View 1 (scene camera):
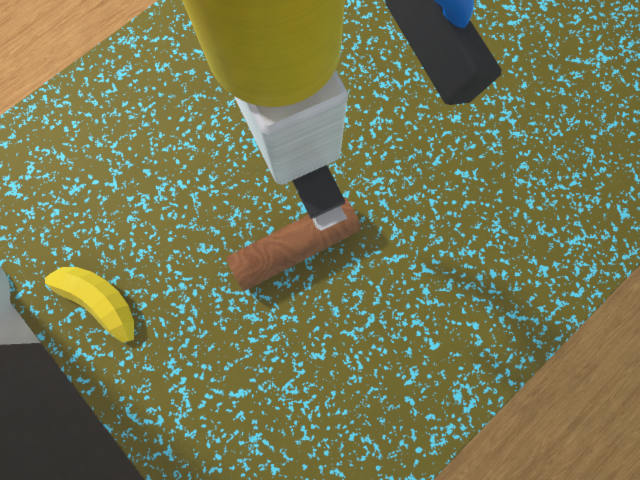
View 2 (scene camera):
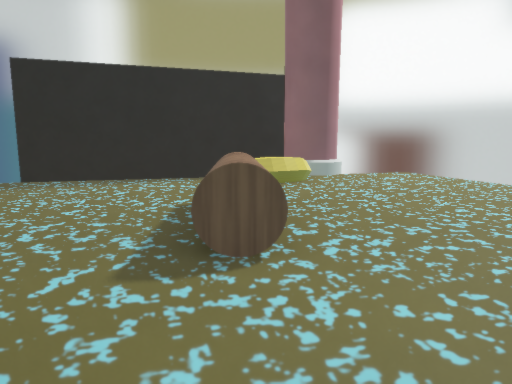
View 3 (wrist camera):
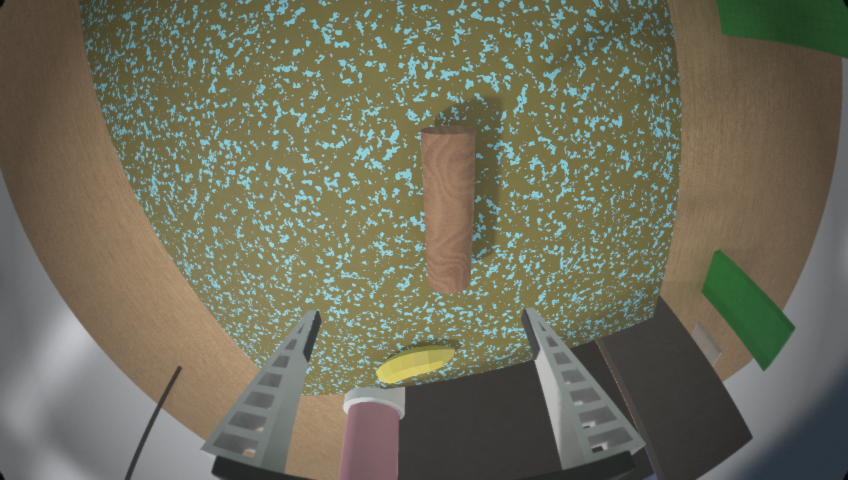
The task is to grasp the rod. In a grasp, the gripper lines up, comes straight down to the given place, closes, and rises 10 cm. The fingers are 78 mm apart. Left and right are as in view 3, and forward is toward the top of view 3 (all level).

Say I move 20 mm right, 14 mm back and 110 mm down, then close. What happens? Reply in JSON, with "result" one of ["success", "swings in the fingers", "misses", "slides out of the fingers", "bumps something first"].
{"result": "slides out of the fingers"}

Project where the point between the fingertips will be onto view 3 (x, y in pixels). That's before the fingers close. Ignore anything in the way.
[448, 218]

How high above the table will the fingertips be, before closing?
32 mm
